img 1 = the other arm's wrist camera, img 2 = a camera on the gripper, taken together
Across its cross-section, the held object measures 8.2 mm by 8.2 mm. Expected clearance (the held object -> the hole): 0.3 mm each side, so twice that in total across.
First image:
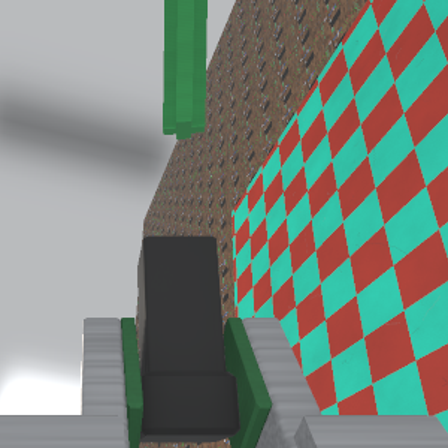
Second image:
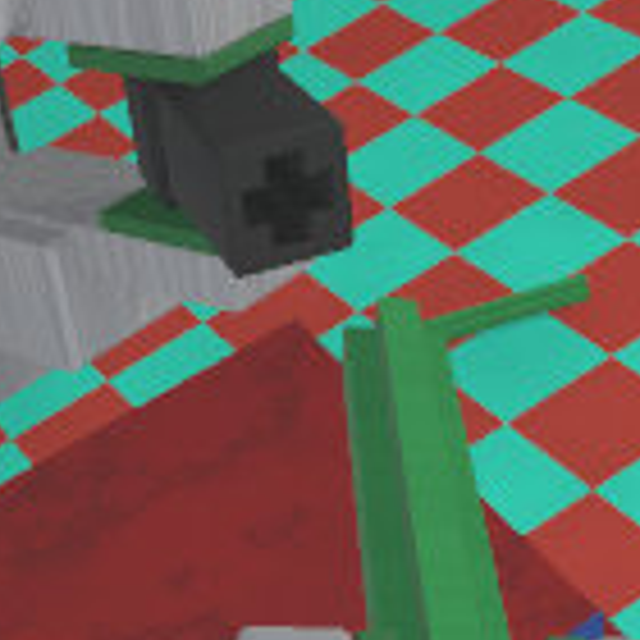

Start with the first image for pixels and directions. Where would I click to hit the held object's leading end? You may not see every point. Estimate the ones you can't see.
[183, 130]
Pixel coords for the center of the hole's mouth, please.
[174, 252]
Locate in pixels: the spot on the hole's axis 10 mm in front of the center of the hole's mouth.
[172, 204]
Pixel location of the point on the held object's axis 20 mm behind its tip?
[185, 27]
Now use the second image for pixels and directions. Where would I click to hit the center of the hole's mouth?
[288, 202]
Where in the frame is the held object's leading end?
[391, 343]
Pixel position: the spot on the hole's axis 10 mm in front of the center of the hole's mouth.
[322, 238]
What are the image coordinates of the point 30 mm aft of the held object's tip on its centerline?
[423, 549]
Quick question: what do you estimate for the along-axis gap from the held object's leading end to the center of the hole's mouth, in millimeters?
27 mm
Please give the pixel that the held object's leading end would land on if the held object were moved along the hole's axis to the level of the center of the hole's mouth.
[291, 232]
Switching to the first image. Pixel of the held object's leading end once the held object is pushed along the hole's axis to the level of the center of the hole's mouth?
[190, 252]
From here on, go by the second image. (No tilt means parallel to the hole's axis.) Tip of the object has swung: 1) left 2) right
2
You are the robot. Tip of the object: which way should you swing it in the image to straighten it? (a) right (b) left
b
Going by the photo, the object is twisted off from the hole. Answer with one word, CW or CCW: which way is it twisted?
CW
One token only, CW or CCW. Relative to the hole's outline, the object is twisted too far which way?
CW
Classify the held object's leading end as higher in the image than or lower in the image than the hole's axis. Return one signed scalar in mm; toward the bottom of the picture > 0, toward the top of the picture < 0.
3
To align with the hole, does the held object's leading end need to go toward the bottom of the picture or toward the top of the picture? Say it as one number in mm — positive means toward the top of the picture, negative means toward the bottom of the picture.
3
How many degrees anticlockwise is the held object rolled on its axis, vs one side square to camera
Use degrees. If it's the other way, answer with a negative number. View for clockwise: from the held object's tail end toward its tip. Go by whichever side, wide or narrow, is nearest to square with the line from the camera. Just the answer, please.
-15
